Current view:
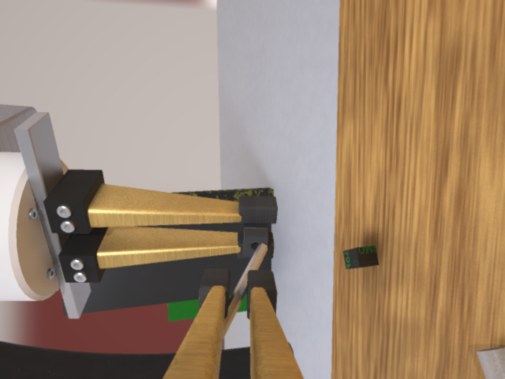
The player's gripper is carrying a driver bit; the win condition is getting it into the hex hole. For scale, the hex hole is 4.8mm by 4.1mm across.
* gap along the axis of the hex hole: 6 mm
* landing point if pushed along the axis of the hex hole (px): x=262, y=238
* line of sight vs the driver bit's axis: 39°
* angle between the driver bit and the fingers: 27°
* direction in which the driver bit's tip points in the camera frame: [0.33, -0.45, 0.83]
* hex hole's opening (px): x=255, y=246
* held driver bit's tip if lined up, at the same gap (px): x=256, y=255
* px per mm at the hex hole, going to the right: 2.1
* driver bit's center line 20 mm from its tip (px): x=248, y=275
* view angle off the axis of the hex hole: 39°
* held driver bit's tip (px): x=263, y=247
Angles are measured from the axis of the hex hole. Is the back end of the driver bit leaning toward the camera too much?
Yes
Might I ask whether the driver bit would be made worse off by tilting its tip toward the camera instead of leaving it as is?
No
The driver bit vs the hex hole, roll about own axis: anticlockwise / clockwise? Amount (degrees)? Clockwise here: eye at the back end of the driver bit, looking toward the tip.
Can't tell exactly from this view: somewhere between 6° anticlockwise and 37° anticlockwise. I'd look again from closer, or from another side.
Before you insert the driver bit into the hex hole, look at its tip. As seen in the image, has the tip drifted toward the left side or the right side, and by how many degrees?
The right side, 20 degrees
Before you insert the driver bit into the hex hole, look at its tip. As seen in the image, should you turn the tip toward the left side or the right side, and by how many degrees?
The left side, 20 degrees
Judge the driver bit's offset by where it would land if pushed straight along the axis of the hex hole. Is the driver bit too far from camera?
No
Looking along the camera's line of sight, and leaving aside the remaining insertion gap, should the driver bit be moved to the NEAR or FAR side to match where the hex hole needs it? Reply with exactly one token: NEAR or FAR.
FAR
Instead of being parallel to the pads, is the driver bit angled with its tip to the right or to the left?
right
